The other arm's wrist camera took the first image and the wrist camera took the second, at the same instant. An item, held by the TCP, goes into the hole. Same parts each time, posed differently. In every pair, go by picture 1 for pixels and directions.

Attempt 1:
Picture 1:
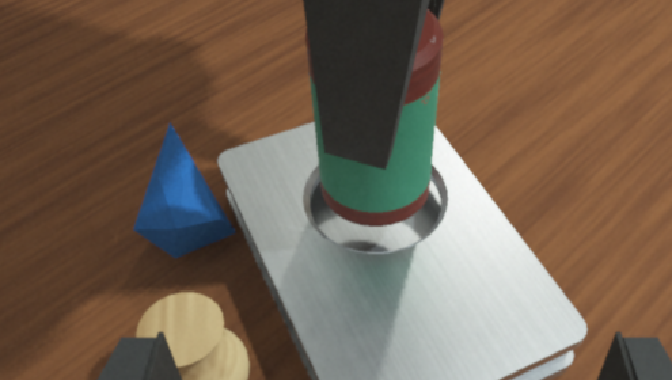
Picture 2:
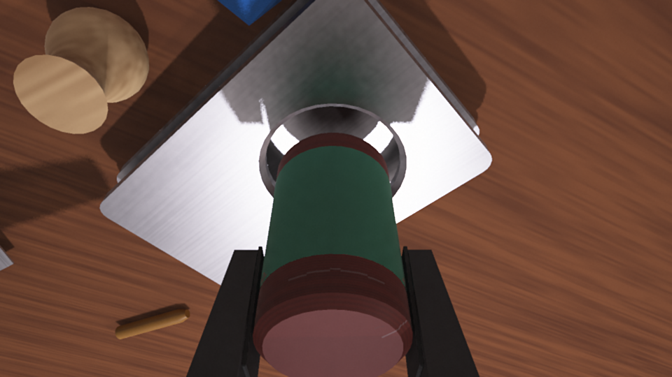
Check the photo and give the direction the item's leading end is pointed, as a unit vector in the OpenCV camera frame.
[-0.01, 0.59, 0.81]

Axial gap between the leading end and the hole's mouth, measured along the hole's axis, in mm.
2.5 mm

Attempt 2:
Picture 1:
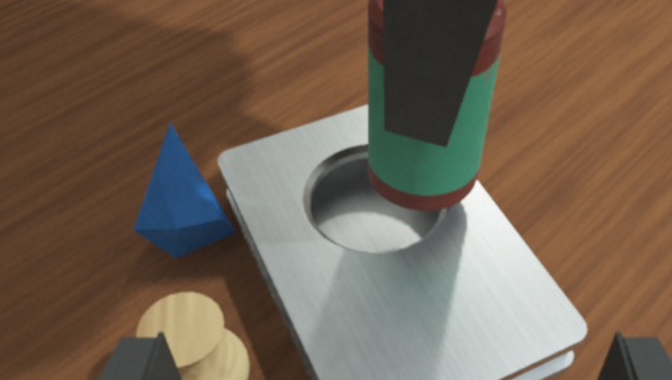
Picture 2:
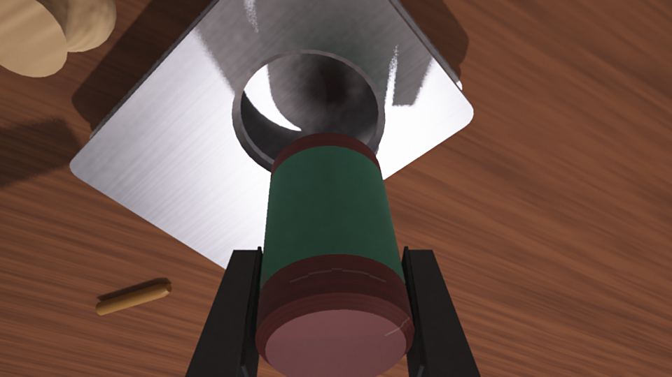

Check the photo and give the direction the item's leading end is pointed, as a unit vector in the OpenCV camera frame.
[-0.03, 0.63, 0.78]

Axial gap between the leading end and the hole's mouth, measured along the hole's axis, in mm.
7.0 mm

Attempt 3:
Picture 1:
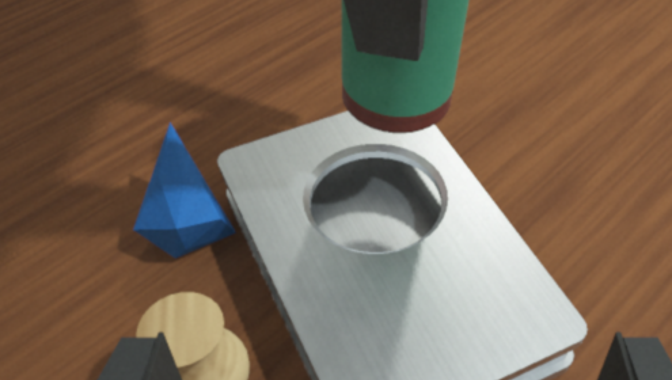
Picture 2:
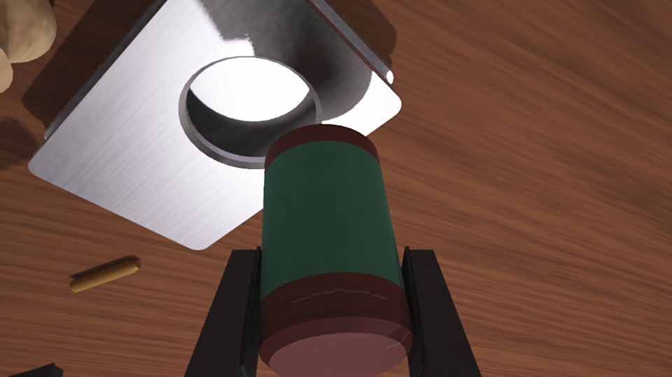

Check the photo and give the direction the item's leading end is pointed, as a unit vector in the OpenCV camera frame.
[-0.06, 0.58, 0.82]

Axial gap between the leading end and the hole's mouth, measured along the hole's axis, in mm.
18.9 mm

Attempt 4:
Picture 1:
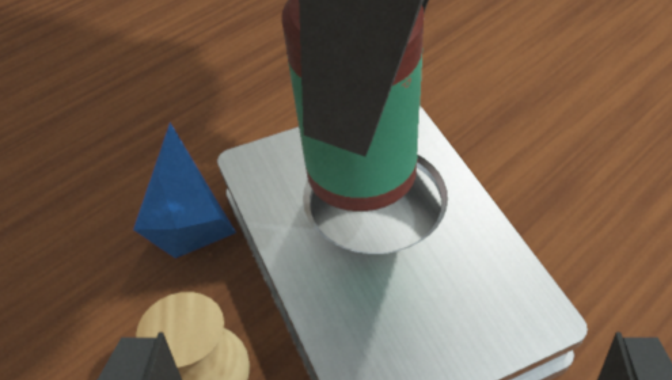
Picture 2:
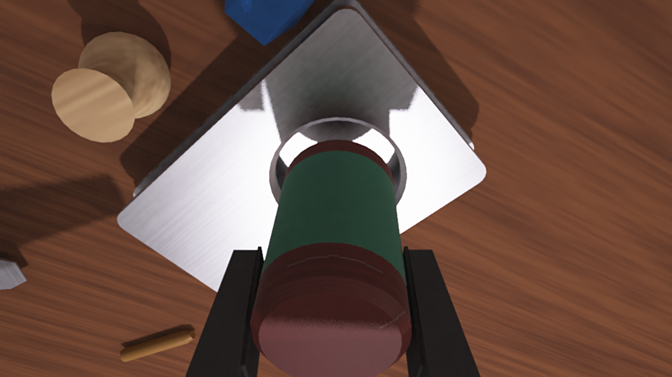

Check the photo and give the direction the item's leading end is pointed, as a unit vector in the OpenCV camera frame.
[0.00, 0.56, 0.83]

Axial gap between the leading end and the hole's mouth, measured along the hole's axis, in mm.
7.8 mm

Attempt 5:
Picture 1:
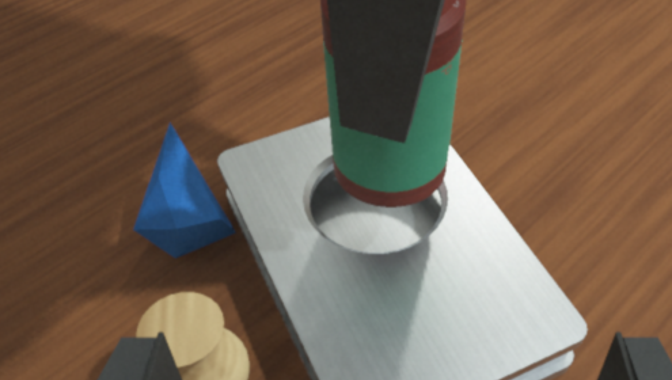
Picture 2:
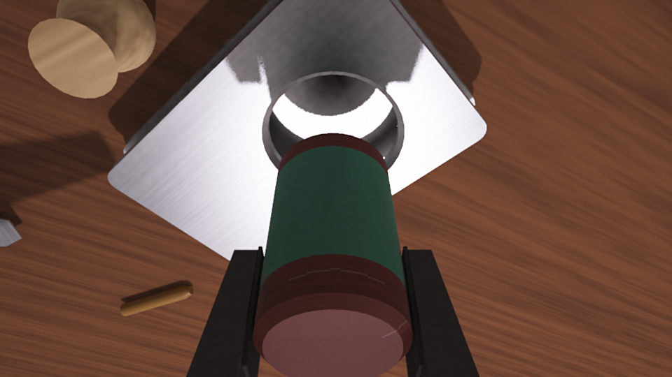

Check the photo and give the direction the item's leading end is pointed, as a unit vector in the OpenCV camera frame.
[-0.01, 0.59, 0.81]

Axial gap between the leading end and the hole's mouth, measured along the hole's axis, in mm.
11.9 mm

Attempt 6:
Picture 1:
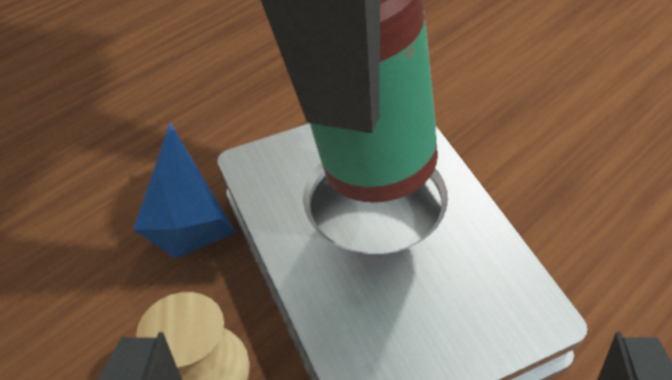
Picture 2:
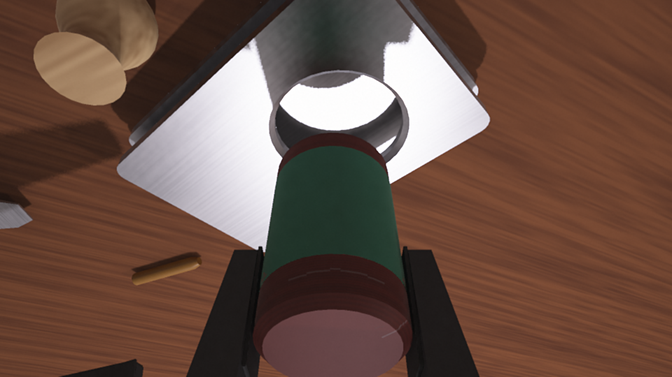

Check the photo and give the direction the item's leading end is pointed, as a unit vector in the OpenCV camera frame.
[0.13, 0.60, 0.79]

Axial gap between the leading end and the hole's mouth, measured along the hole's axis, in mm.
15.4 mm
